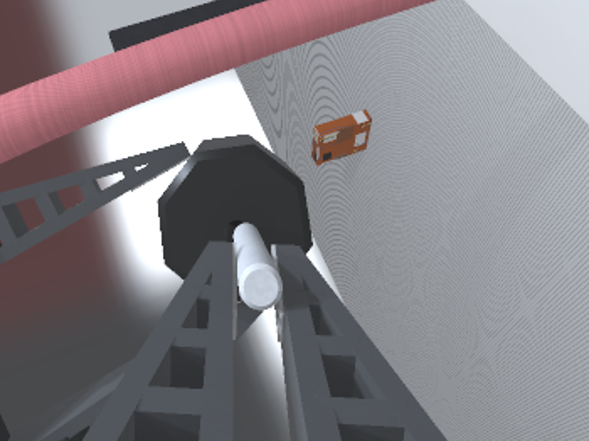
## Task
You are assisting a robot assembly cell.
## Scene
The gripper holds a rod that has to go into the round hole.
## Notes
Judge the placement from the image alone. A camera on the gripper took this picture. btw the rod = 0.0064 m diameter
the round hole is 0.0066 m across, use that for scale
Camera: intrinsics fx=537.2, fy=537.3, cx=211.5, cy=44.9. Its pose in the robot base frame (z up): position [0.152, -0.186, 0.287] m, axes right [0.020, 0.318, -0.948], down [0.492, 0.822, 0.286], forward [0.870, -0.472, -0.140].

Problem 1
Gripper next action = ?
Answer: Tilt the rod's rear end 6° down in the image, pivoting on its tip. Move the rod 2 mm left. Then push it straight in.
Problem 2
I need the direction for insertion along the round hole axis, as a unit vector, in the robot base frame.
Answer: [0.92, -0.37, -0.14]
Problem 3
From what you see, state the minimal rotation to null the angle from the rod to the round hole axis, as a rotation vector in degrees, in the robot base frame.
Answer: [0, 2, -6]
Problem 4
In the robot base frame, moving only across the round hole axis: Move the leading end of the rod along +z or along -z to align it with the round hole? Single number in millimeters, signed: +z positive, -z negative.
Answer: +2
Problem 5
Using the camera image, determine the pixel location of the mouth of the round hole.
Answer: [237, 233]
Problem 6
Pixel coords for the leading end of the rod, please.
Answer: [246, 236]
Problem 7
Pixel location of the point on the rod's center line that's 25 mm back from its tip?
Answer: [250, 252]
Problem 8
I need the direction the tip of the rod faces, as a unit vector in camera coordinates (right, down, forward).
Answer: [0.03, 0.22, 0.98]
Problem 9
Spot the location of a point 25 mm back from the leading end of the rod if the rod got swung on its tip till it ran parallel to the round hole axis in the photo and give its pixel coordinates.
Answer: [250, 266]
